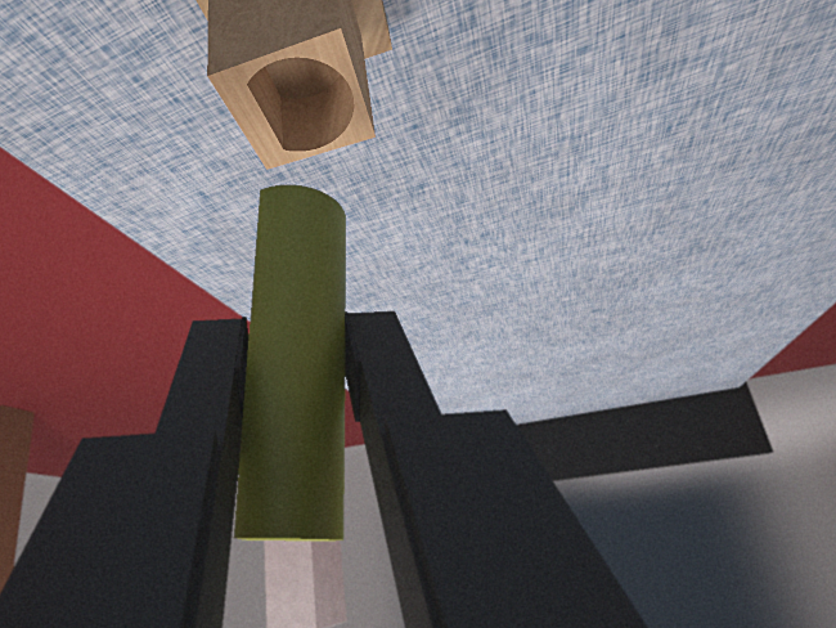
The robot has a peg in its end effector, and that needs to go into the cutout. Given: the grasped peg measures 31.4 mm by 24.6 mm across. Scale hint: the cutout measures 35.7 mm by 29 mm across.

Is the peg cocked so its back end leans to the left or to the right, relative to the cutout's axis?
left
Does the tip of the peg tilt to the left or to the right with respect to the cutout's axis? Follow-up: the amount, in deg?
right, 5°
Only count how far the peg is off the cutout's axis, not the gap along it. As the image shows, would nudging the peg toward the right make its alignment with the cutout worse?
No
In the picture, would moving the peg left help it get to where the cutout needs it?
No
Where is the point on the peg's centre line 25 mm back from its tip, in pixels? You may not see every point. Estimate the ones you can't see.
(290,294)
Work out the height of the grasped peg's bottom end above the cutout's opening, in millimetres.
39.0 mm
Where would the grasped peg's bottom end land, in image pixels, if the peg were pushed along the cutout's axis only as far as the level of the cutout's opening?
(287,120)
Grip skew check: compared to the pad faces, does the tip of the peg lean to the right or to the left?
right
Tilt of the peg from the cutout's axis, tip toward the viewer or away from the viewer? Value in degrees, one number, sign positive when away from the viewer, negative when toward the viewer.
-1
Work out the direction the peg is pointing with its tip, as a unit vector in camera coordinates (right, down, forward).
[0.01, -0.94, 0.33]
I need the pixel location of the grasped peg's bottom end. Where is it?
(293,219)
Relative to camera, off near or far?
Far
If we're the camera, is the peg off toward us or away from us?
away from us
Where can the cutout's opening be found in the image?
(298,109)
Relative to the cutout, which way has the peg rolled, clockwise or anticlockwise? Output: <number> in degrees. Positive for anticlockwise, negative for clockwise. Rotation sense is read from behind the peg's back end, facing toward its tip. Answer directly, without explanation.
-20
